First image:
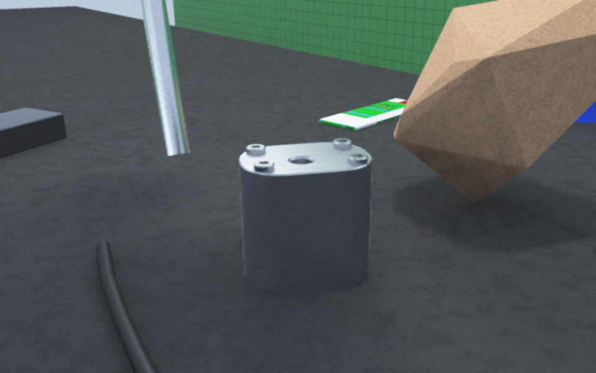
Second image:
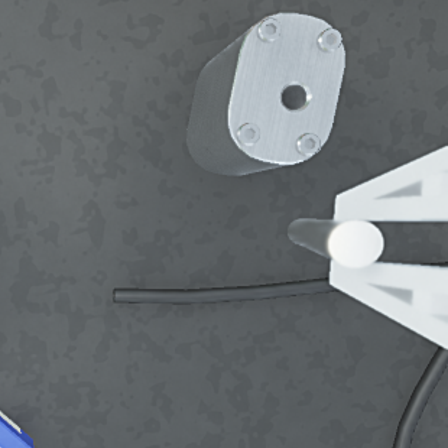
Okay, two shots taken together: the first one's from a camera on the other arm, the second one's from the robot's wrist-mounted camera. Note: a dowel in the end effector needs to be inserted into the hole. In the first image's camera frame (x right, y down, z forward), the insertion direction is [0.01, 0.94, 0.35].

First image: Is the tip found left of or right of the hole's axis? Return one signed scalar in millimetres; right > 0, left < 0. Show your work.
Tip at (178, 154), hole at (301, 159)
Gap along the axis ≈ 5.5 mm
Pushed straight in, it lands at (179, 176)
Its miss has a component of 122.0 px left
Scale that way ≈ 3.88 px/mm
Offset = 122.0 / 3.88 = 31.4 mm
Final answer: -31.4
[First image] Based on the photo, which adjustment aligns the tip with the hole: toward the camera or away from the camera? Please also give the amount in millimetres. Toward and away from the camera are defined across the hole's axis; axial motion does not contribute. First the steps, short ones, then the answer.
The first image: tip at (178, 154), hole at (301, 159)
The second image: tip at (301, 231), hole at (295, 96)
Let g be the gap along the axis, d the offset away from the first image's camera, and s the offset to the right in the first image
s ≈ -31.4 mm
In the first image it looks 1.5 mm out along the axis: 0.95 g + 0.31 d + 0.03 s = 1.5
In the second image it looks -9.6 mm out along the axis: 0.44 g - 0.68 d + 0.58 s = -9.6
Solving: g = 5.5 mm, d = -9.1 mm
Final answer: Away, 9.1 mm
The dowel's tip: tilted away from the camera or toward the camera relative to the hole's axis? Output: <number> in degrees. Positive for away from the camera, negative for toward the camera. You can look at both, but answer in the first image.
-19
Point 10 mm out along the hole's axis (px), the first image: (301, 123)
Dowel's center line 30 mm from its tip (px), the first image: (158, 32)
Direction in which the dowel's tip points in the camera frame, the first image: [0.15, 0.99, 0.04]
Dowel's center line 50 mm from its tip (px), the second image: (330, 238)
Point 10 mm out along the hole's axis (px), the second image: (316, 87)
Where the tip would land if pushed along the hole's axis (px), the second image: (290, 231)
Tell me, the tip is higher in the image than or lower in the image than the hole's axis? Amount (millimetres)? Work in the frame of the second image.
Lower, 31.8 mm
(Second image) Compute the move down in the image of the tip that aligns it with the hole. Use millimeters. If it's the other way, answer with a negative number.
-31.8
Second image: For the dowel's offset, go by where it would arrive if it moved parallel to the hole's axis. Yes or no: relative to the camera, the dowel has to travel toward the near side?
No
